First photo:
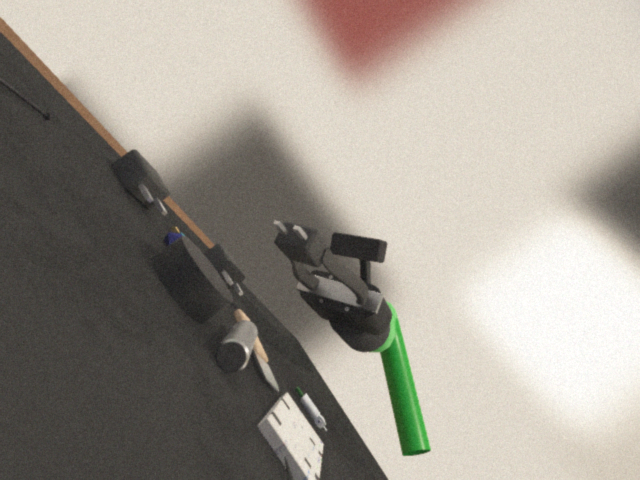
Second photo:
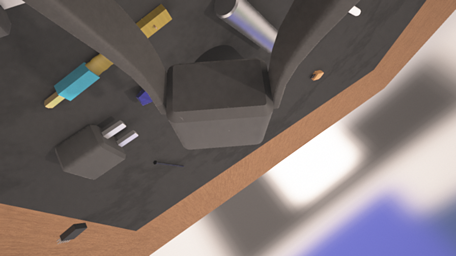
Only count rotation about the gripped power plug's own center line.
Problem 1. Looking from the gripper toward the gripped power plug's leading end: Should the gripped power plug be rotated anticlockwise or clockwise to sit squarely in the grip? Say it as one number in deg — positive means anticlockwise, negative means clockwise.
-2
